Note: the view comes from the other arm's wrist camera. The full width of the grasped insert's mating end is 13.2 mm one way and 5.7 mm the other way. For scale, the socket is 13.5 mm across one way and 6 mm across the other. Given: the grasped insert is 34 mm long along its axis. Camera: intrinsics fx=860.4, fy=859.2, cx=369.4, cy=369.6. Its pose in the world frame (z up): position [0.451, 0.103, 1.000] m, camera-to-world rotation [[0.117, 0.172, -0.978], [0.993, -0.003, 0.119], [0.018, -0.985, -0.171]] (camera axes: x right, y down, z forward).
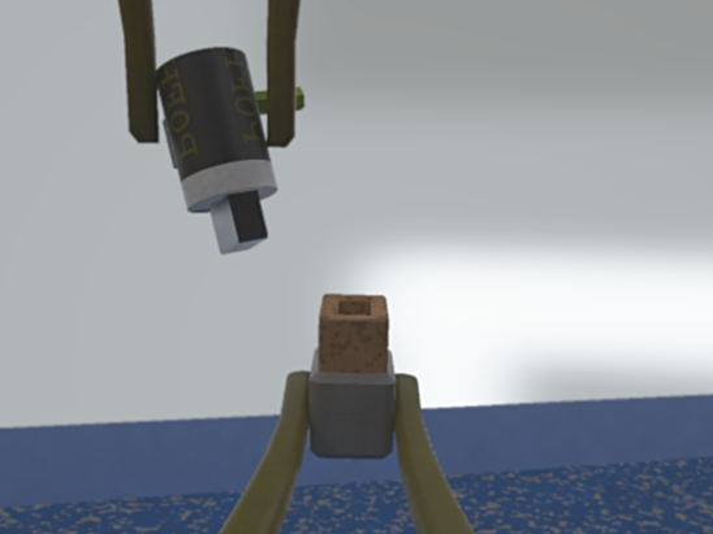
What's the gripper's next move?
Swing the grasped insert's rear end 14° right and 15° closer to the camera, pivoting on its tip. Twist it 25° clockwise, as seen from its rear end. Move the grasped insert 20 mm right and 8 mm closer to the camera. Then guide it straight in.
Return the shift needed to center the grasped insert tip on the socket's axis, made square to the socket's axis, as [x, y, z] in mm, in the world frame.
[8.6, 19.9, -1.1]
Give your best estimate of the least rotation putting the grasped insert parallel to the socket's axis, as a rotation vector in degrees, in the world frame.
[-13, 15, 2]
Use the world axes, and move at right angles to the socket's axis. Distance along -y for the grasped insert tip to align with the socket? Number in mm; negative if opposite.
-20
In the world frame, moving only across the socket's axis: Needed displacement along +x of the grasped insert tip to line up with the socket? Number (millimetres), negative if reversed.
9
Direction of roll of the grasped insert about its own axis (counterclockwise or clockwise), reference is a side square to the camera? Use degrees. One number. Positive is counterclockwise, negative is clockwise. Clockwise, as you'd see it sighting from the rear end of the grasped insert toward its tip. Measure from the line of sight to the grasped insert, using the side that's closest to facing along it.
17
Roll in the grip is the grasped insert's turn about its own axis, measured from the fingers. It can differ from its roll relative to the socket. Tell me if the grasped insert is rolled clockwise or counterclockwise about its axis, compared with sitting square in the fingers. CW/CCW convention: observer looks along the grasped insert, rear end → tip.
Counterclockwise
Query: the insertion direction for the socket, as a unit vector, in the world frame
[-0.13, 0.00, -0.99]
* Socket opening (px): (354, 305)
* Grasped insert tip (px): (244, 246)
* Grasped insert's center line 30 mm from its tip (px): (205, 86)
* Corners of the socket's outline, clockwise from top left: (338, 296), (370, 297), (371, 314), (337, 313)
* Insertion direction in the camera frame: [-0.03, 0.95, 0.30]
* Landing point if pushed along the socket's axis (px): (244, 294)
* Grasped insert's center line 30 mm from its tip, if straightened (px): (241, 76)
